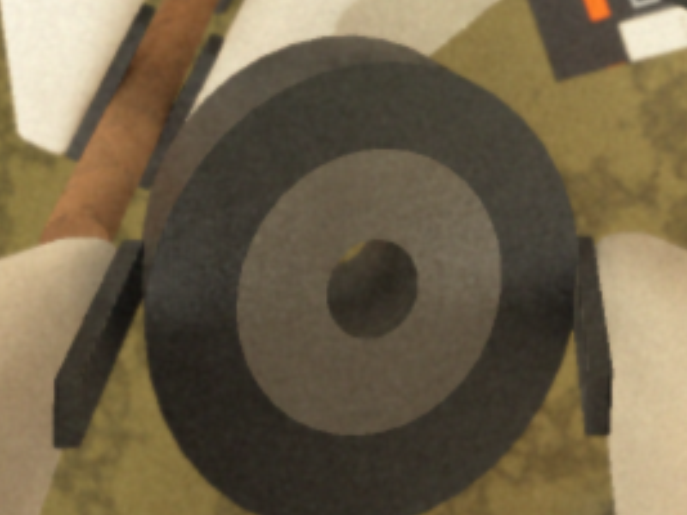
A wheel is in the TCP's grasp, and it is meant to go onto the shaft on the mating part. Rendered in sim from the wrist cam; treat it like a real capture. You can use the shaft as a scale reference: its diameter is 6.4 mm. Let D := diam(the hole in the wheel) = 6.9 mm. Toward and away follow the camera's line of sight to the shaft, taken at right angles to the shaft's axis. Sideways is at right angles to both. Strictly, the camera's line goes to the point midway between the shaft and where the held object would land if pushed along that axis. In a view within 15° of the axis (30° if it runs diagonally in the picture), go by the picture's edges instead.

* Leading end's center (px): (332,223)
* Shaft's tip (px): (74,243)
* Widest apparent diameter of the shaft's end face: 69 px
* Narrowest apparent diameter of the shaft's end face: 59 px
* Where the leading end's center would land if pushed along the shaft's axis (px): (344,169)
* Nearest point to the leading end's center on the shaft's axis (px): (46,302)
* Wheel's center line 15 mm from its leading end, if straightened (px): (307,345)
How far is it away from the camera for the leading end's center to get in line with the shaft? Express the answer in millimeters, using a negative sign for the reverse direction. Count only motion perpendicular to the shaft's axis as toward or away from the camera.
15
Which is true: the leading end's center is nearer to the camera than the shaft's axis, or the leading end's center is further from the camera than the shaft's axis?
Nearer
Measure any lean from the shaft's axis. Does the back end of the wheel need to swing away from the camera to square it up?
Yes
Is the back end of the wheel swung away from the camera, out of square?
No
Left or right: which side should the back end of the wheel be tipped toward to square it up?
Left
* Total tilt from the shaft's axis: 28°
